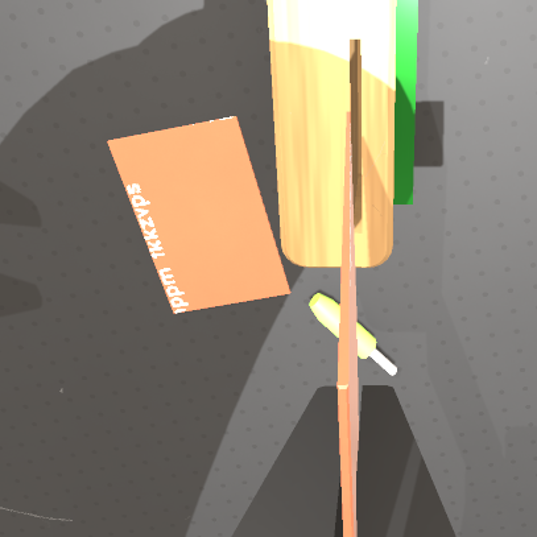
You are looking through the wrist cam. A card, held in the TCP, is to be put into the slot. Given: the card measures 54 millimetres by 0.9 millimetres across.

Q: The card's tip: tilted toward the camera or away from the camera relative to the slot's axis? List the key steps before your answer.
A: If it were straight, the card would be seen about 33° from end-on
It's seen about 26° from end-on
Its rear end leans 33 - 26 = 7° toward the camera, so its tip points away from the camera
So: Away
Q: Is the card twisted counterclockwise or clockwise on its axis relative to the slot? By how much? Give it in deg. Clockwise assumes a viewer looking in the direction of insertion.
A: Counterclockwise, 1°
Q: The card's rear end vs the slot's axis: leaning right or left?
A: Right
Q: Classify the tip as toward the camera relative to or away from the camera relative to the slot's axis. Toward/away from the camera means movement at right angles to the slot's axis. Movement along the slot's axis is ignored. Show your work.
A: Tip at [351, 214], slot at [356, 141]
Gap along the axis ≈ 11.0 mm
Pushed straight in, it lands at [354, 191]
Its miss has a component of 50.1 px away from the camera
Scale that way ≈ 3.35 px/mm
Offset = 50.1 / 3.35 = 15.0 mm
So: Away
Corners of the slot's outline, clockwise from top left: [349, 39], [361, 39], [362, 233], [351, 233]
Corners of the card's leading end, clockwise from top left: [346, 116], [350, 116], [356, 306], [353, 306]
